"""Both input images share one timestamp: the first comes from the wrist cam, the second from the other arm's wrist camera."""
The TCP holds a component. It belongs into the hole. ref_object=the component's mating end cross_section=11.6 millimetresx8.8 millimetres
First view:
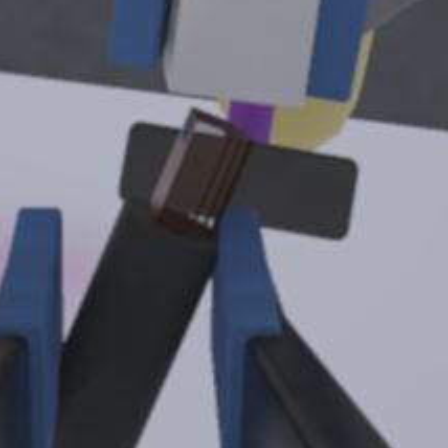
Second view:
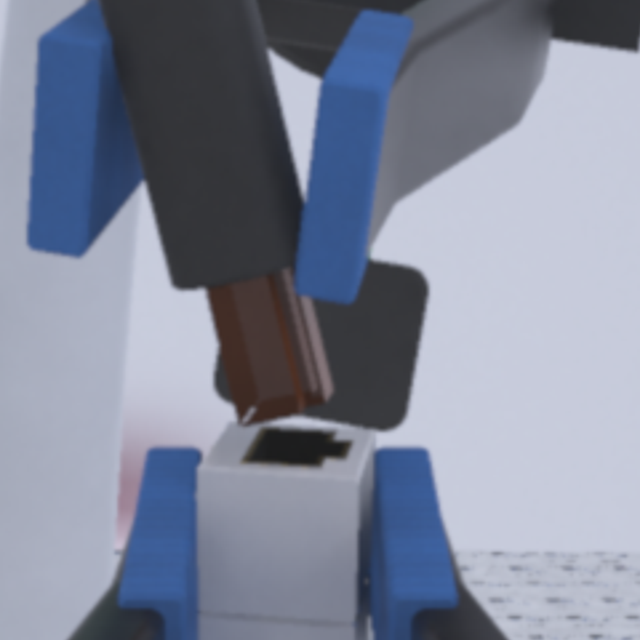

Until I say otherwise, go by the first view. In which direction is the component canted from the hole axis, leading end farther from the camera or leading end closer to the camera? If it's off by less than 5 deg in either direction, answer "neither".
neither
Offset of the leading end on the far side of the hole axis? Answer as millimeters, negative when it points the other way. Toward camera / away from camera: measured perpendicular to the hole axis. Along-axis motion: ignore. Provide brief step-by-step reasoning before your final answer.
Leading end at (216, 122), hole at (229, 88)
Gap along the axis ≈ 5.6 mm
Pushed straight in, it lands at (222, 81)
Its miss has a component of 5.4 px farther from the camera
Scale that way ≈ 1.22 px/mm
Offset = 5.4 / 1.22 = 4.4 mm
Final answer: 4.4
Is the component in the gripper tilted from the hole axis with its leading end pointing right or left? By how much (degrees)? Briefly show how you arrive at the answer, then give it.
Leading end at (216, 122)
30 mm back along its center line: (132, 318)
If it were straight, that would be at (186, 330)
The difference has a component of 55.2 px left
At about 7.18 px/mm, that's 55.2 / 7.18 = 7.7 mm
Its back end leans asin(7.7 / 30) = 15° that way, so its leading end points right
Final answer: right, 15 deg
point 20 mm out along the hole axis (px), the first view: (208, 233)
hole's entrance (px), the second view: (290, 446)
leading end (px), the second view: (279, 408)
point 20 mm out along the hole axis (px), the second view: (293, 265)
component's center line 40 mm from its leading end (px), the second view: (186, 32)
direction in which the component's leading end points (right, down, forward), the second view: [0.24, 0.96, 0.17]
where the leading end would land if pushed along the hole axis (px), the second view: (278, 458)
